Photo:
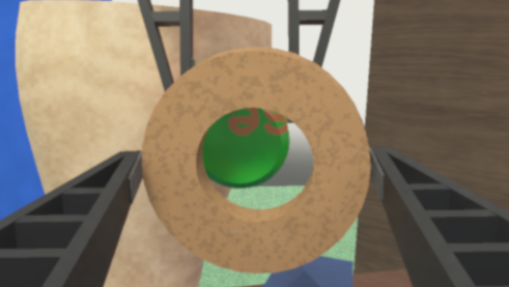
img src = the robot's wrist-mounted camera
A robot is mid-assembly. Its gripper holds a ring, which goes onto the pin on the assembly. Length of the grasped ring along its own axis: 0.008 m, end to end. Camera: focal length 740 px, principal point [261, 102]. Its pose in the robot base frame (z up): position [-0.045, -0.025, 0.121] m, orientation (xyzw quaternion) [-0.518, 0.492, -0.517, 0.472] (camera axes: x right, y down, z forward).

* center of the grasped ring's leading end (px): [258, 155]
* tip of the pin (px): [239, 143]
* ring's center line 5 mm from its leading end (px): [255, 161]
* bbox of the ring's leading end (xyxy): [151, 47, 367, 258]
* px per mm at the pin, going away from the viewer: 4.2
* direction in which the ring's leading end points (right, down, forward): [0.09, -0.18, 0.98]
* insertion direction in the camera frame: [0.00, -0.21, 0.98]
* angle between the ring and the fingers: 7.4 degrees
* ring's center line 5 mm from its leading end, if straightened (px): [258, 162]
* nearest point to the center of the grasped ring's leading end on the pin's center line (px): [238, 154]
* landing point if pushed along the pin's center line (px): [258, 143]
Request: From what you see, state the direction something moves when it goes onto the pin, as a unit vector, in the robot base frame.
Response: [0.98, 0.00, 0.19]
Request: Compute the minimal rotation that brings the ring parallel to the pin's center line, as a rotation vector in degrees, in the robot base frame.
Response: [-1, -1, 5]
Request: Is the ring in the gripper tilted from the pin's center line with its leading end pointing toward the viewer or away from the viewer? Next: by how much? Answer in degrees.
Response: away, 1.4 degrees
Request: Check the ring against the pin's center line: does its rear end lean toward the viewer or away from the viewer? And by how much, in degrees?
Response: toward, 1.4 degrees
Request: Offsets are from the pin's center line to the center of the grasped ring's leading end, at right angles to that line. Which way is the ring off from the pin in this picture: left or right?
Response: right
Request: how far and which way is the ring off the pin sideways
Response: 4.3 mm right
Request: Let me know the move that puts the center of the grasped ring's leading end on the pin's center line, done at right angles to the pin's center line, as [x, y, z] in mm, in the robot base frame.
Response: [0.0, 4.3, -0.2]
